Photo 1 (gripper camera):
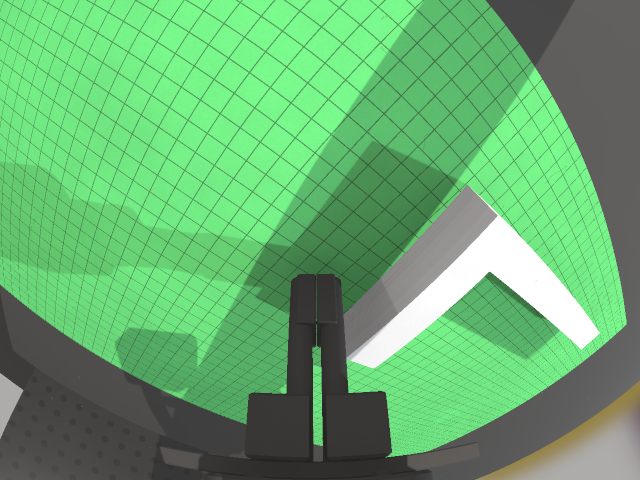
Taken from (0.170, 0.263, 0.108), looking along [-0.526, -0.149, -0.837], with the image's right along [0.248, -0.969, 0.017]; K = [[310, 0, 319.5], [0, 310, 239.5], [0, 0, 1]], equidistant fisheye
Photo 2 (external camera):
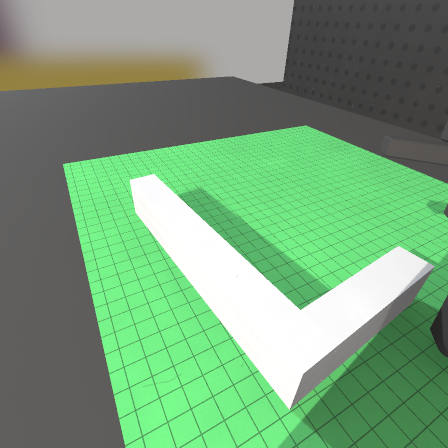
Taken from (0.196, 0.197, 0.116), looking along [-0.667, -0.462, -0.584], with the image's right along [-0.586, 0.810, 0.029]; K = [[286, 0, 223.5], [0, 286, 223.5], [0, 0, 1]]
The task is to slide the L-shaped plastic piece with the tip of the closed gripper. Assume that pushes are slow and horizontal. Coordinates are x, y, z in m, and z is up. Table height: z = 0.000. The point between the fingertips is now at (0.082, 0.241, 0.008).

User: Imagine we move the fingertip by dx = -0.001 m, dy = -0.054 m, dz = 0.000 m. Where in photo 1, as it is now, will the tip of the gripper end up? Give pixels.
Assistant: (425, 307)

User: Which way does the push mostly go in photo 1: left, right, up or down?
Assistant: right

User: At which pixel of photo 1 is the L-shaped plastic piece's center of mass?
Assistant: (510, 292)

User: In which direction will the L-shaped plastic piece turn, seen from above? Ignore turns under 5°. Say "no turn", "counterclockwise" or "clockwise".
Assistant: counterclockwise

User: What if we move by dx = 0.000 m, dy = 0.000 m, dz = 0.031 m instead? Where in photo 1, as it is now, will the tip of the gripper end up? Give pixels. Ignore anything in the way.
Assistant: (316, 346)

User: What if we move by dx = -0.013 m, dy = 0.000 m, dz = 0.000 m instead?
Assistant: (309, 309)

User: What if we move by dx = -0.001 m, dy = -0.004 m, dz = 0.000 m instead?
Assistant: (324, 292)

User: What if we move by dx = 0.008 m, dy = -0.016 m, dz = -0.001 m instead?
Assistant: (356, 280)
